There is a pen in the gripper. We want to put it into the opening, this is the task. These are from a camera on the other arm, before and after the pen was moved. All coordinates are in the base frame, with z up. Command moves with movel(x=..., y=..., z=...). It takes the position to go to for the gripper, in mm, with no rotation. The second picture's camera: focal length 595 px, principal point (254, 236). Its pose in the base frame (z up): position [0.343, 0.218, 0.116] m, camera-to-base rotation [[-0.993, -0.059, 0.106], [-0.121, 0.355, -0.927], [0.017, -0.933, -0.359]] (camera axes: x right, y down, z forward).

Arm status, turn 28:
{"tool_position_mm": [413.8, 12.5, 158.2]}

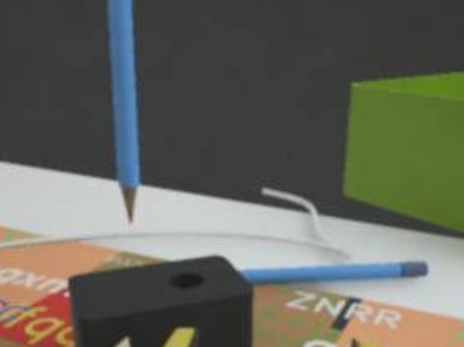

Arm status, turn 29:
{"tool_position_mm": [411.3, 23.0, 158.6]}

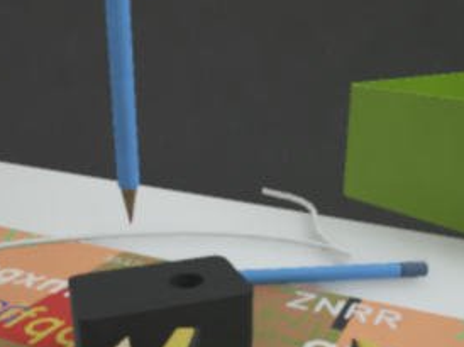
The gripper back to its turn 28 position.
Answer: movel(x=413.8, y=12.5, z=158.2)

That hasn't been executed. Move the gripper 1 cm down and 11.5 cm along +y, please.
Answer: movel(x=411.3, y=138.0, z=148.6)
